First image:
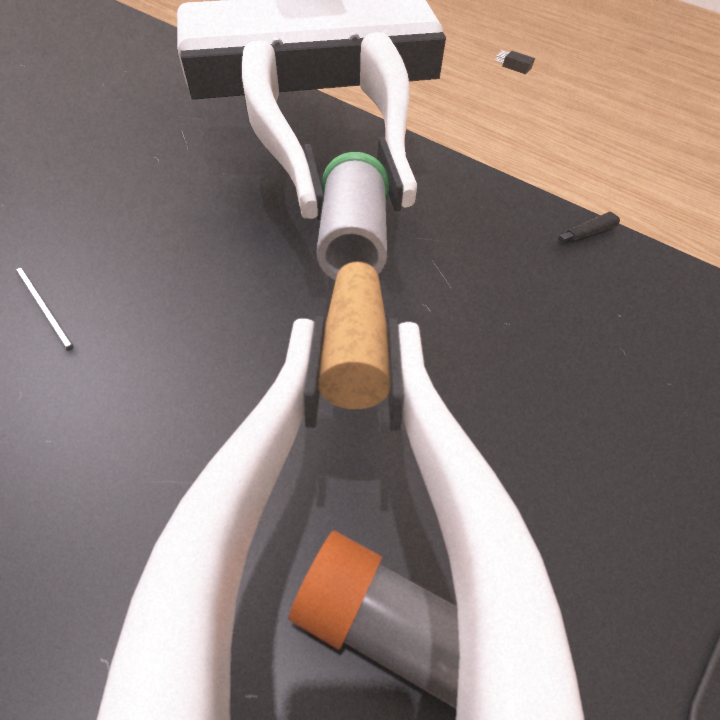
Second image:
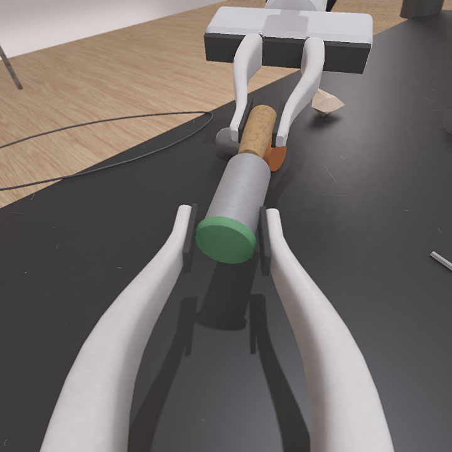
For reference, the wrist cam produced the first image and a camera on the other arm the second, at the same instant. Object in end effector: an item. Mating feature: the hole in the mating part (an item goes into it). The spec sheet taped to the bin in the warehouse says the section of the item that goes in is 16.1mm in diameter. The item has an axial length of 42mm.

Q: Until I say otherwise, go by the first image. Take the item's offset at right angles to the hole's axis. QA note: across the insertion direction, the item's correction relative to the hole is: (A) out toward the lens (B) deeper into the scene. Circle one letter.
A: A
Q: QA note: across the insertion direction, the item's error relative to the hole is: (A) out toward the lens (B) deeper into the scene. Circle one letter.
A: B
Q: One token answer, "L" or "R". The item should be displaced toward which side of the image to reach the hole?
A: L
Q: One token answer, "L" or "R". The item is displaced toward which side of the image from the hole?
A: R
